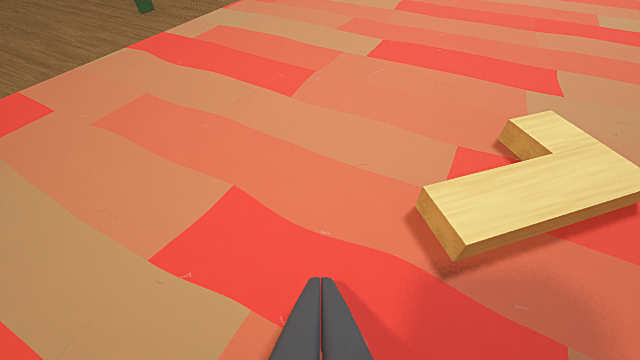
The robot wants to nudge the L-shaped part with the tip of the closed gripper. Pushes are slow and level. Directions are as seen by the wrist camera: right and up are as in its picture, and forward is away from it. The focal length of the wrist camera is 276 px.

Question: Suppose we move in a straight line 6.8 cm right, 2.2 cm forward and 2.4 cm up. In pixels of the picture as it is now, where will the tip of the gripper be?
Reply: [477, 208]

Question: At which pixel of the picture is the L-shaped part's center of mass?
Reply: [537, 180]

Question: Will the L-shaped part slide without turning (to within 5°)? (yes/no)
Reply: yes

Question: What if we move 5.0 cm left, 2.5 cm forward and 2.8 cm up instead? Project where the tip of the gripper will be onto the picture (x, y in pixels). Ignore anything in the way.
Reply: [206, 199]

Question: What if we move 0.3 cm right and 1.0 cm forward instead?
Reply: [328, 272]

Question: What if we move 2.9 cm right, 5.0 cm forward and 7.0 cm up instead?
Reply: [374, 115]
